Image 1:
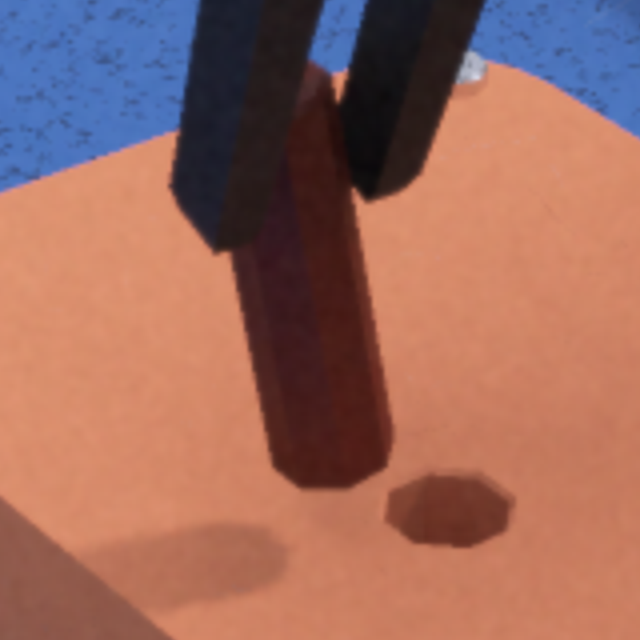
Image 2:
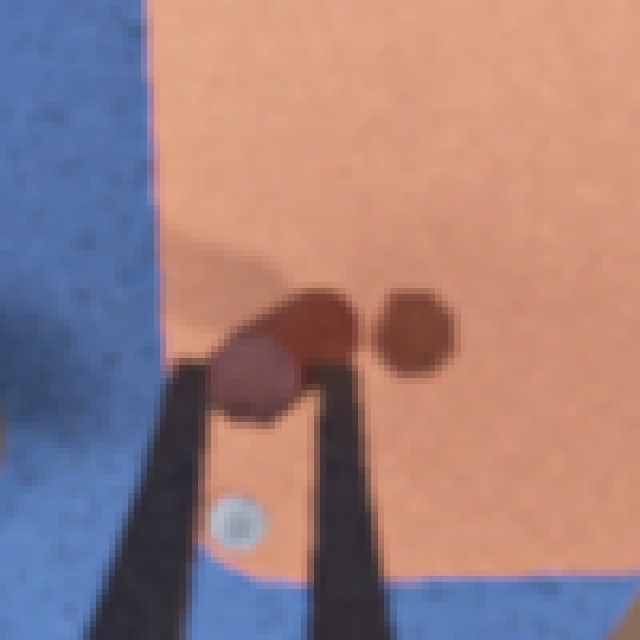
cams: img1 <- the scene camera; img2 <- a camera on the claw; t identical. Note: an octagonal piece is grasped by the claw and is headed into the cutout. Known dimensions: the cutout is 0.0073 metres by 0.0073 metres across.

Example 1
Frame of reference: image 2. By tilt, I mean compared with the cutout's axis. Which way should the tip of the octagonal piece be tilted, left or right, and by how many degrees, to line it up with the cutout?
Left, 10 degrees

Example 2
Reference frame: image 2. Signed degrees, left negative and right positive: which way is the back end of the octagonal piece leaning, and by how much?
-10°

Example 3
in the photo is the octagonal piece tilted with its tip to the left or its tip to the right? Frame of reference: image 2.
right

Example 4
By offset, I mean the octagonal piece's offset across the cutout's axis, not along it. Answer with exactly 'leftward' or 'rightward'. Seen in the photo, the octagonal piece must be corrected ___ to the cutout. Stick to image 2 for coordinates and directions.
rightward

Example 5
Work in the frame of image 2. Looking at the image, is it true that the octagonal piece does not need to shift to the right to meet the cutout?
No

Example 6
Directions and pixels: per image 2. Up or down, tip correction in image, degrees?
Up 3°

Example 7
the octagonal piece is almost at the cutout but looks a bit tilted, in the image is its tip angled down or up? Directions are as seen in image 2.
its tip is angled down.

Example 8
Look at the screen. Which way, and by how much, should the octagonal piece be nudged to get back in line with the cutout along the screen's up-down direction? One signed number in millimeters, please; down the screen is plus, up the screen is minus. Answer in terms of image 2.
+1.5 mm

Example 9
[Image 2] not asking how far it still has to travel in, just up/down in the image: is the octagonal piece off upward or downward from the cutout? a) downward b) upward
b
